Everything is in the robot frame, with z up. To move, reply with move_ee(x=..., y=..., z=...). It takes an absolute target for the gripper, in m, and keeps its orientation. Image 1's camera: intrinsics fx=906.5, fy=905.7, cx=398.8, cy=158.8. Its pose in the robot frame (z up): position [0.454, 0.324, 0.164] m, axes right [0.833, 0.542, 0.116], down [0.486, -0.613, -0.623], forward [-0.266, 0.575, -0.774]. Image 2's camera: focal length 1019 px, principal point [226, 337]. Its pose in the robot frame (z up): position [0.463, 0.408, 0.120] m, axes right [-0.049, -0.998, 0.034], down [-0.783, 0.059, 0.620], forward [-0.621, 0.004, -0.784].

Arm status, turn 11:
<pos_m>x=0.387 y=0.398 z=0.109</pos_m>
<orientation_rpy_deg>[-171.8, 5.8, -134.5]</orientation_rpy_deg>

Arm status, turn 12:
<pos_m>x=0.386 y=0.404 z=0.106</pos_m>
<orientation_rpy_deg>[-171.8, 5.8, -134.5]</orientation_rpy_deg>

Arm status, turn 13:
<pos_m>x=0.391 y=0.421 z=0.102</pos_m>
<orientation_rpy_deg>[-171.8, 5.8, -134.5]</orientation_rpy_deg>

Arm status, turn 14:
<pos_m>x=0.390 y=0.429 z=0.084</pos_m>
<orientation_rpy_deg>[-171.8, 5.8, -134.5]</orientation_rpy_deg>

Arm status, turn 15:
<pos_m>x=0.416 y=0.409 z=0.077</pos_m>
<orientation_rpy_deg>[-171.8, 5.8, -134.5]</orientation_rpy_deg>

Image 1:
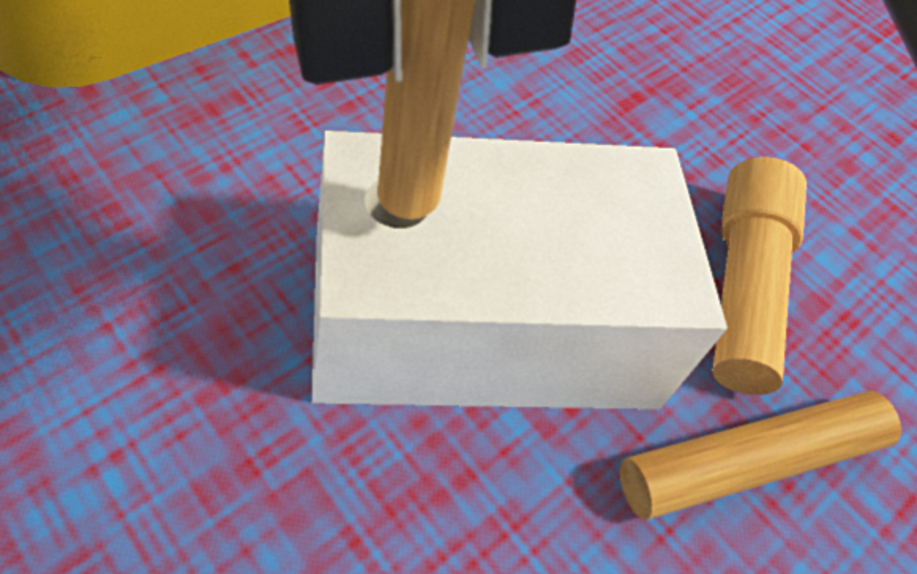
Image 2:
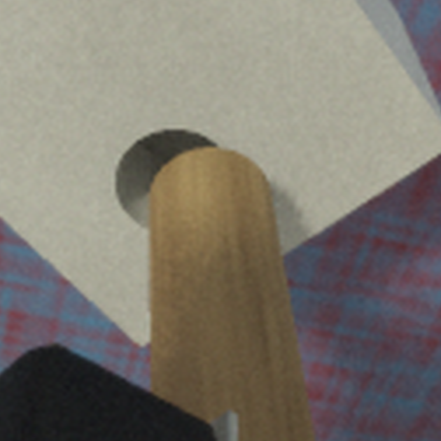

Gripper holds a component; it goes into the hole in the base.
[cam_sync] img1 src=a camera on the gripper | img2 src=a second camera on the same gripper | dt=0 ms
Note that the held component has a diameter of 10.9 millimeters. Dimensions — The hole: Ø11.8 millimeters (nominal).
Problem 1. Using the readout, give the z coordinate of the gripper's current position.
0.077 m

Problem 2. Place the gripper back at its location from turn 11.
move_ee(x=0.387, y=0.398, z=0.109)

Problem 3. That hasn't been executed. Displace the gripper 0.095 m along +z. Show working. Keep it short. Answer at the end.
Now at x=0.416 y=0.409 z=0.077
Move by x=0.000 y=0.000 z=0.095
x: 0.416 + 0.000 = 0.416
y: 0.409 + 0.000 = 0.409
z: 0.077 + 0.095 = 0.172
Answer: move_ee(x=0.416, y=0.409, z=0.172)

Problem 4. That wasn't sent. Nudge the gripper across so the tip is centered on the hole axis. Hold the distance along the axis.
move_ee(x=0.413, y=0.412, z=0.077)
